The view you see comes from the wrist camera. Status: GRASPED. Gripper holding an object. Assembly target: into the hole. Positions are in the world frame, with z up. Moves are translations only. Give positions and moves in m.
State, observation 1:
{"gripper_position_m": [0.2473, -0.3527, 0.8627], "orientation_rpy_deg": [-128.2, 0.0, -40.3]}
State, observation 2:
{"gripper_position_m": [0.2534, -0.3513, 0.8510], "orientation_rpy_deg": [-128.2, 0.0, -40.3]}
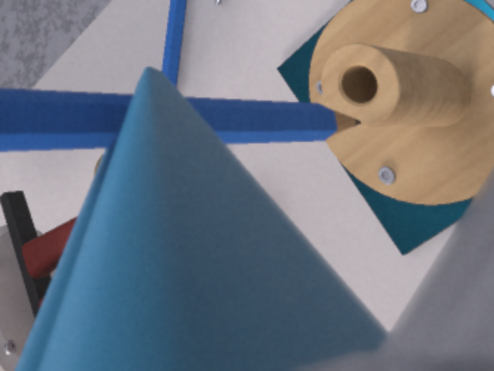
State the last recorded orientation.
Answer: [-128.2, 0.0, -40.3]

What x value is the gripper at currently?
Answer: 0.2534 m

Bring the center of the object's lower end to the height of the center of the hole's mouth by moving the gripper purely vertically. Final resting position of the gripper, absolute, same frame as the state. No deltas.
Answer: [0.2534, -0.3513, 0.8447]

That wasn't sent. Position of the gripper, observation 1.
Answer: [0.2473, -0.3527, 0.8627]

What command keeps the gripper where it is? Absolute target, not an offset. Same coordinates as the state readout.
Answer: [0.2534, -0.3513, 0.8510]
